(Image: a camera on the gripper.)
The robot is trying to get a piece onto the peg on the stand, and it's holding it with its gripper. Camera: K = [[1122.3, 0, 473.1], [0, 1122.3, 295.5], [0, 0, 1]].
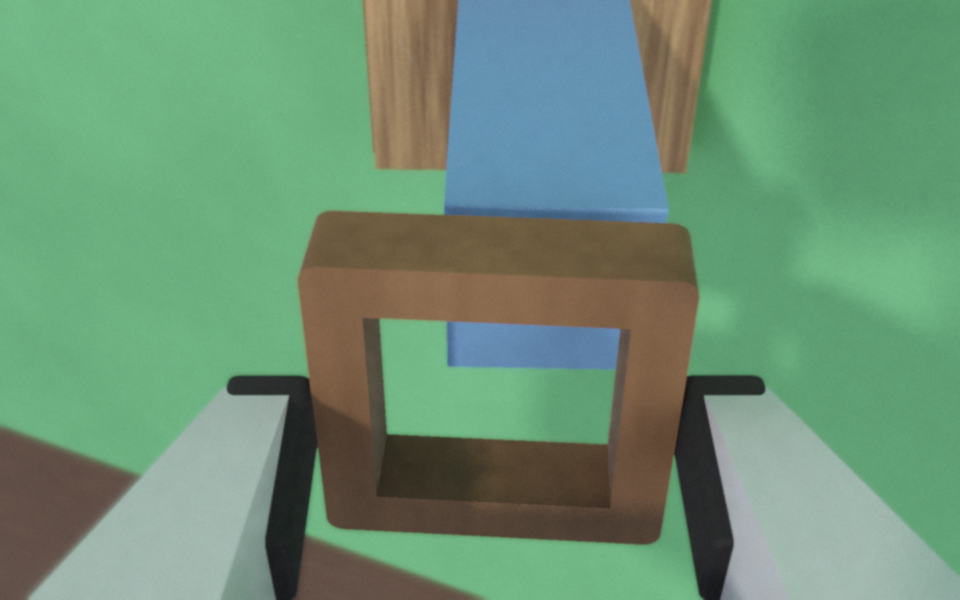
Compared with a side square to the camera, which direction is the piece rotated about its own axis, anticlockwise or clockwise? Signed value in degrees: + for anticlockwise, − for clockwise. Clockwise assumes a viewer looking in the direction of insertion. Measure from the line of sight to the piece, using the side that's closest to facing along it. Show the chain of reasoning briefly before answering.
Across its leading end, its midline runs from [328, 349] to [671, 364]
Square to the camera, that would run from [328, 344] to [670, 368]
So it's rolled about 2° anticlockwise
Answer: +2

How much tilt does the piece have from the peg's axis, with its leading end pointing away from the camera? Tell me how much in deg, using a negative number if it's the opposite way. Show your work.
If it were straight, the piece would be seen about 44° from end-on
It's seen about 42° from end-on
Its tail end leans 44 - 42 = 2° nearer to the camera, so its leading end points further from the camera
Answer: +2

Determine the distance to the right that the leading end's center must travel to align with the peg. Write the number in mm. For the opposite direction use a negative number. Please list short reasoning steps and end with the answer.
Leading end at [498, 356], peg at [551, 304]
Gap along the axis ≈ 8.6 mm
Pushed straight on, it lands at [499, 303]
Its miss has a component of 52.4 px to the left
Scale that way ≈ 9.01 px/mm
Offset = 52.4 / 9.01 = 5.8 mm
Answer: +5.8

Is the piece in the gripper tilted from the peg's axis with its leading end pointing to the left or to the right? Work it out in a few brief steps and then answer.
Leading end at [498, 356]
10 mm back along its center line: [493, 424]
If it were straight, that would be at [498, 426]
The difference has a component of 4.1 px to the left
At about 10.16 px/mm, that's 4.1 / 10.16 = 0.4 mm
Its tail end leans asin(0.4 / 10) = 2° that way, so its leading end points to the right
Answer: right
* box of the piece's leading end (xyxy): [313, 207, 692, 481]
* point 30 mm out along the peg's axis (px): [561, 521]
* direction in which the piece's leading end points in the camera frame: [0.06, -0.62, 0.78]
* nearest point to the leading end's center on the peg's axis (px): [553, 357]
